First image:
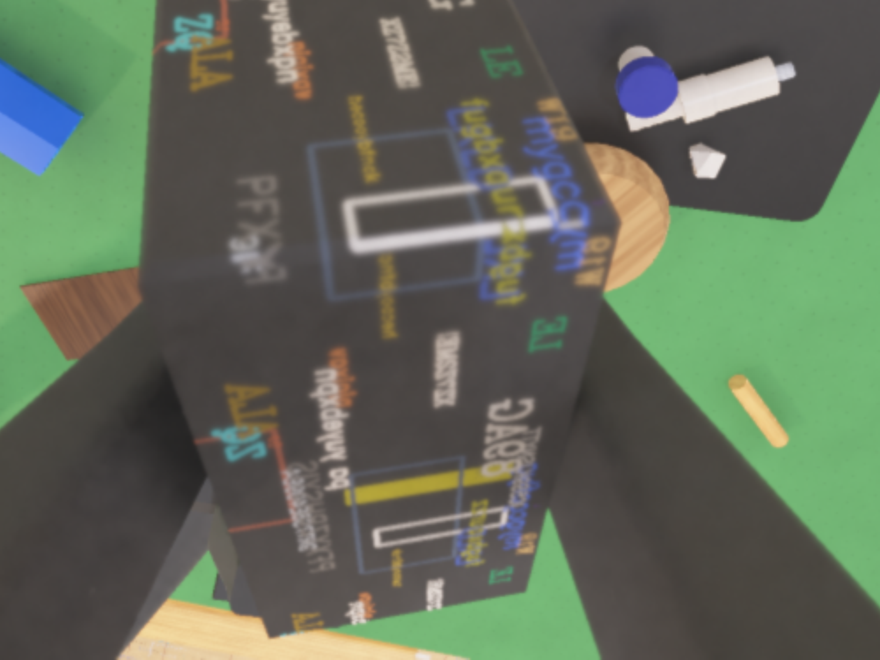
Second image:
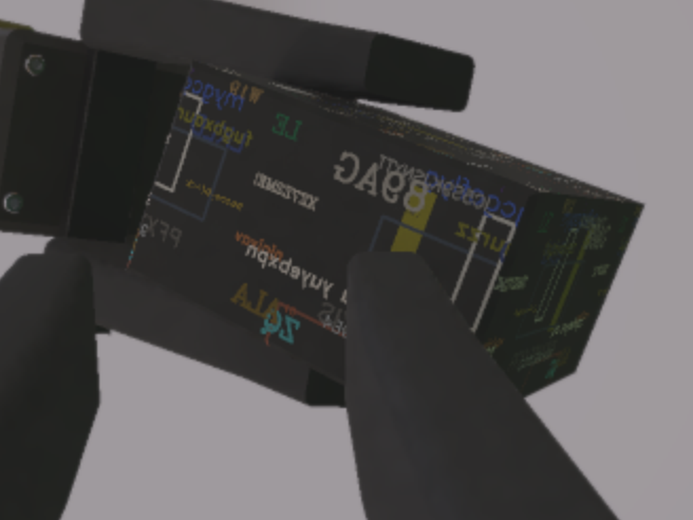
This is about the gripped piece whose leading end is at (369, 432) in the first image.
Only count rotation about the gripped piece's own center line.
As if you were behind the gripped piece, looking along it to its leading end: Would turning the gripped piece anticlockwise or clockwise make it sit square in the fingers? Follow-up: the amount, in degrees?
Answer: 10° clockwise
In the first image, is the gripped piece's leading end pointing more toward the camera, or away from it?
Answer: Away
